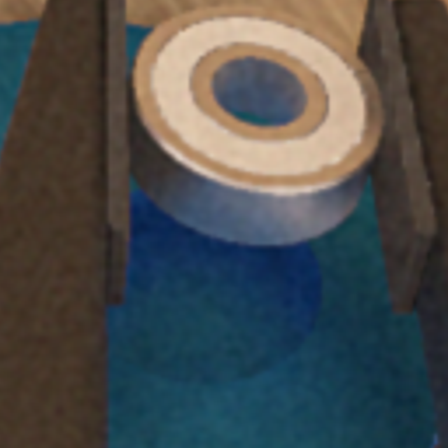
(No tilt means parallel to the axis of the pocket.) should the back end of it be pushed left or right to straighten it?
left
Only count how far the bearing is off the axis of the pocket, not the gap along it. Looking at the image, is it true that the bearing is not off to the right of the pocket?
No
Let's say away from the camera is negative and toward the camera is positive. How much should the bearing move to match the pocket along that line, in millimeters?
+5.7 mm
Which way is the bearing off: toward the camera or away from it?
Away from the camera, 5.7 mm.
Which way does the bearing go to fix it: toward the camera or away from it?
Toward the camera, 5.7 mm.
